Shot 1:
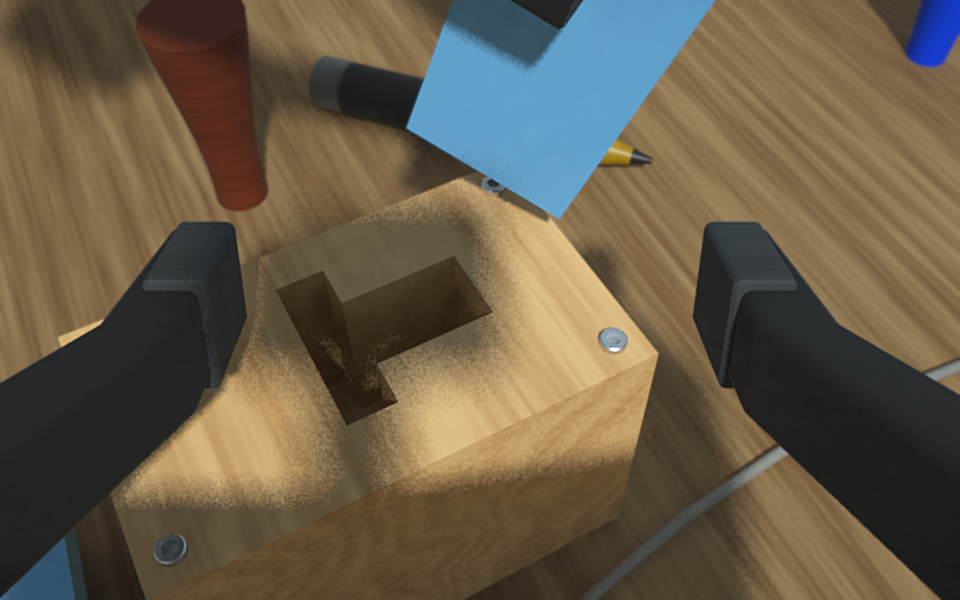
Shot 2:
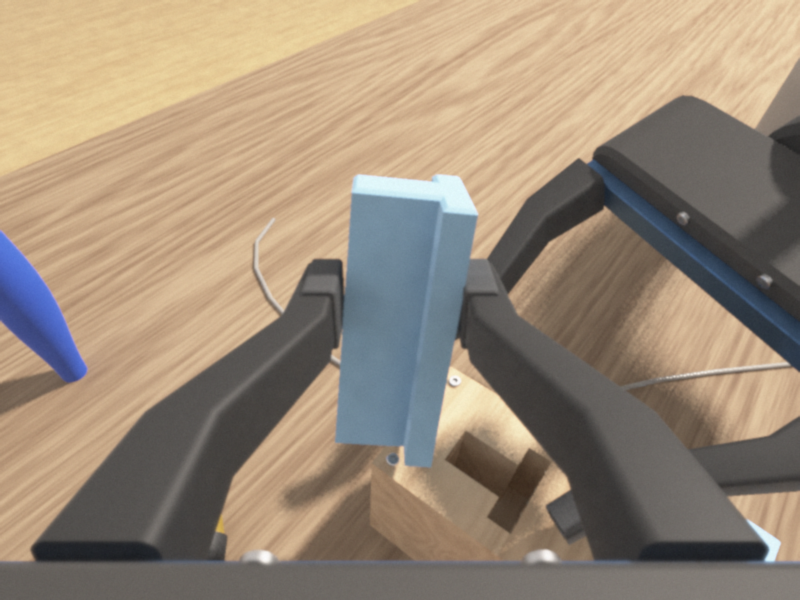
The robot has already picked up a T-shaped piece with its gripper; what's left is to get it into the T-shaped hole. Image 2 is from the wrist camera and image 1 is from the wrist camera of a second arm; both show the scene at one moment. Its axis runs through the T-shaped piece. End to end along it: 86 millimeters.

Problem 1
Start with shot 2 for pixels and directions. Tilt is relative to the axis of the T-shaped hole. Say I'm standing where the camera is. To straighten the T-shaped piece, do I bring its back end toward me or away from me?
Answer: Toward
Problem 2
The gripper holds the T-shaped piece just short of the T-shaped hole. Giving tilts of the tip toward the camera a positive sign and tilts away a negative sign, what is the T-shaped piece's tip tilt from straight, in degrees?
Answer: +20.2°
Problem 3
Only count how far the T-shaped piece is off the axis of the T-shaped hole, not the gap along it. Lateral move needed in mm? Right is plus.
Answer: 40 mm
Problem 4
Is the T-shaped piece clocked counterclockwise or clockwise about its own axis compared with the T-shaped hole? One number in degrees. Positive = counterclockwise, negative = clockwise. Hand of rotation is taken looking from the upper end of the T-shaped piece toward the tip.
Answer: +36.5
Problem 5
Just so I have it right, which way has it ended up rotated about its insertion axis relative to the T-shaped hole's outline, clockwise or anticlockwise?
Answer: Anticlockwise
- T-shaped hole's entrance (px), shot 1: [393, 317]
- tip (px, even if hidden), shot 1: [517, 118]
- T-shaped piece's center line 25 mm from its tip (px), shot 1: [565, 28]
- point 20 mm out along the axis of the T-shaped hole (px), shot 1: [383, 242]
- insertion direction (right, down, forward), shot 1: [0.02, 0.61, 0.79]
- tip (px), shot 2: [381, 433]
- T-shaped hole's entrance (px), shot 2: [492, 469]
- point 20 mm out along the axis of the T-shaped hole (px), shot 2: [503, 444]
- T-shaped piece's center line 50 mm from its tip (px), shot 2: [397, 304]
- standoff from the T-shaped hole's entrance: 15 mm
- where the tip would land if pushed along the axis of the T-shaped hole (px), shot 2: [380, 452]
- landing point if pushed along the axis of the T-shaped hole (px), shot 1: [515, 177]
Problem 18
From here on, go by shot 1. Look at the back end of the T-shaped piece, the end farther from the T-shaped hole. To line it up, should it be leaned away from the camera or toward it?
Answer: Away
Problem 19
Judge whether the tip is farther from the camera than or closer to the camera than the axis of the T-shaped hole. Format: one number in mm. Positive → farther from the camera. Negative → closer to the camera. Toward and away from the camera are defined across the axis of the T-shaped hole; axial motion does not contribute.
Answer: +33
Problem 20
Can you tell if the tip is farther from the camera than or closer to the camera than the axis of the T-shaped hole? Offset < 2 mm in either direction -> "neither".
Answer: farther
